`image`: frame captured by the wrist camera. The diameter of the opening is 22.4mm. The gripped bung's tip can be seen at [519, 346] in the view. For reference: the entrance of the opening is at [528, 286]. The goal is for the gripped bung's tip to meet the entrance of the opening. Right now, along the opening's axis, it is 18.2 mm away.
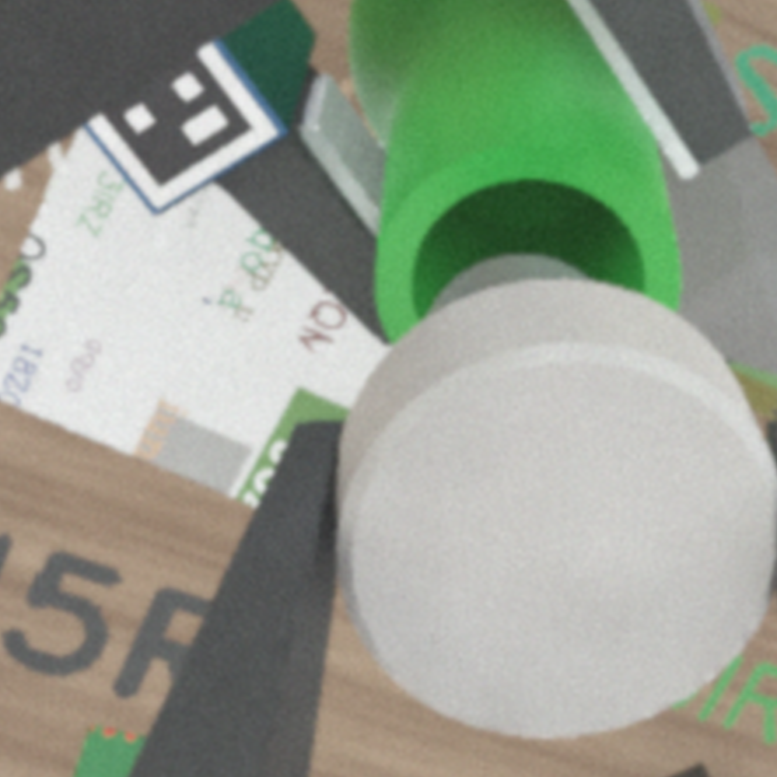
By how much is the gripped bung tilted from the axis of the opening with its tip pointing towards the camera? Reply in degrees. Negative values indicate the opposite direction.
-6

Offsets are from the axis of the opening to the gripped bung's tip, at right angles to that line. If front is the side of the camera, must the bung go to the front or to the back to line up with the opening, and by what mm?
To the back, 3.9 mm.

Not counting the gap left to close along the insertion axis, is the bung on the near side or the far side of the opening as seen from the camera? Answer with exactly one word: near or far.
near

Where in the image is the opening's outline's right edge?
[645, 281]

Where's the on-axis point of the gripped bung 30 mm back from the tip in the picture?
[556, 514]

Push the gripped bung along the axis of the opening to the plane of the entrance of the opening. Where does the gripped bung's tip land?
[515, 250]
